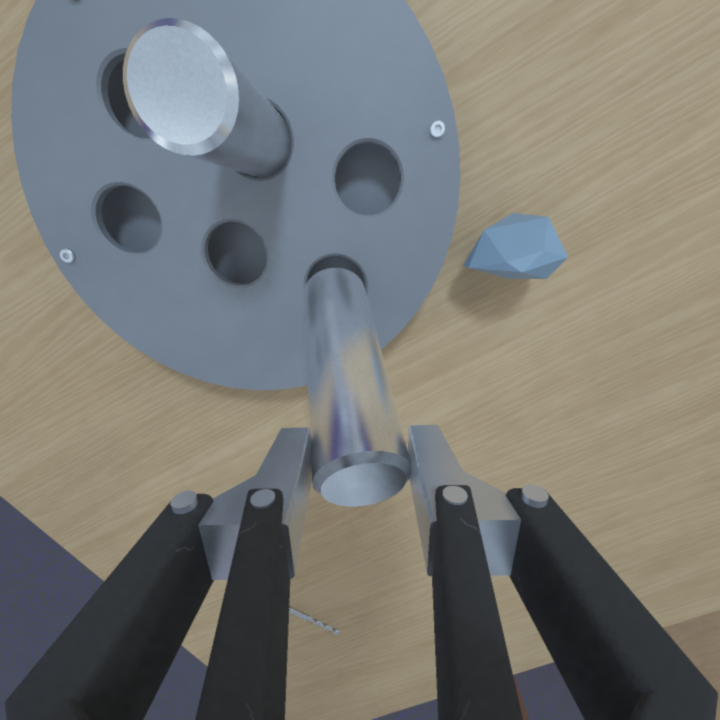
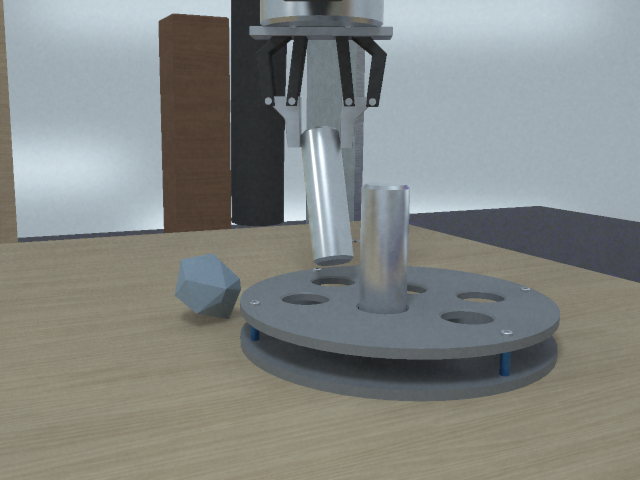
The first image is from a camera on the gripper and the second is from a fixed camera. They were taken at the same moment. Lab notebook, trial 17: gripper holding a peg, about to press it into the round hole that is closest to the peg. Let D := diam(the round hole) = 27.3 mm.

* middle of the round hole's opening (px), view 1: [335, 287]
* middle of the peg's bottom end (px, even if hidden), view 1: [334, 292]
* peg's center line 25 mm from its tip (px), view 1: [339, 330]
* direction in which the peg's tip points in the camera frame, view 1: [-0.14, -0.69, 0.71]
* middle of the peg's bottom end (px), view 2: [333, 262]
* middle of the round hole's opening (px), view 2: [333, 281]
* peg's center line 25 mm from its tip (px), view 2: [329, 224]
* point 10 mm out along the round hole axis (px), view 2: [333, 265]
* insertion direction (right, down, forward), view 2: [-0.01, 0.99, 0.16]
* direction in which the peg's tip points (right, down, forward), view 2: [0.10, 0.97, -0.22]
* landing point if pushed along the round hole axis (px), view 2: [333, 281]
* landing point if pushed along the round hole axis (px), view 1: [335, 287]

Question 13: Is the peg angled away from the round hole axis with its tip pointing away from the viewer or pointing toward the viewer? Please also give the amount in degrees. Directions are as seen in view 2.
toward, 22°

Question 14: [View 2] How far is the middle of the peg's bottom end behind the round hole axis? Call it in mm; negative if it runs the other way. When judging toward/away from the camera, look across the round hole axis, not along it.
0.0

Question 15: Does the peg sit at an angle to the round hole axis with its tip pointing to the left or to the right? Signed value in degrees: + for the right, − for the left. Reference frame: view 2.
7

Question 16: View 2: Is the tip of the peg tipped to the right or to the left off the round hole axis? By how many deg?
right, 7°
